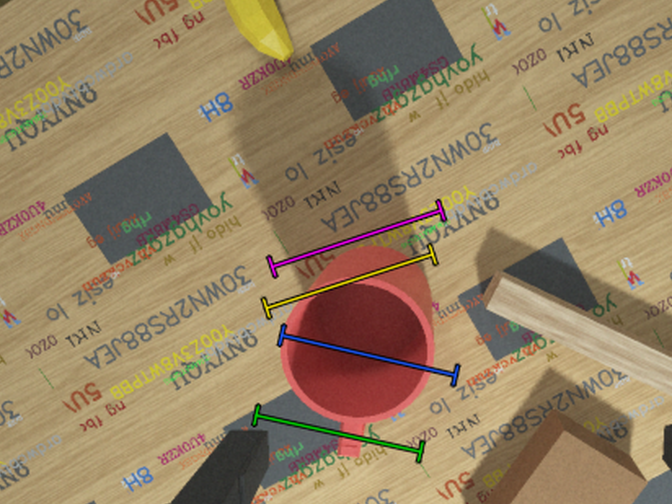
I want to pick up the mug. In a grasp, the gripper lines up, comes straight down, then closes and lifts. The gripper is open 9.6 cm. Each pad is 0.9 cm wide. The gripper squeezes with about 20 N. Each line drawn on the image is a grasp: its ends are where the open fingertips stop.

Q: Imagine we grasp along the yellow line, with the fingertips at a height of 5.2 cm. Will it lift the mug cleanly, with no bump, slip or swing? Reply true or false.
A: false
